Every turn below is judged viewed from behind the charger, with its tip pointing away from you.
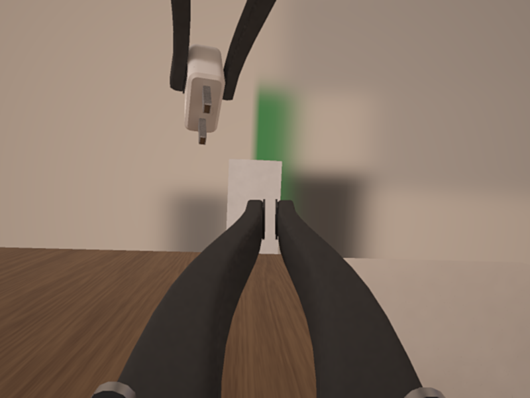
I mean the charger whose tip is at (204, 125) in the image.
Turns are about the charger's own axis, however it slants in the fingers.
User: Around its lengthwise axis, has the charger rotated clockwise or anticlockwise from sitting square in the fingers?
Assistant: Clockwise
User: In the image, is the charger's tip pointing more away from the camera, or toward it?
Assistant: Toward
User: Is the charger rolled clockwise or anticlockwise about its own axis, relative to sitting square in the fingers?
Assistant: Clockwise
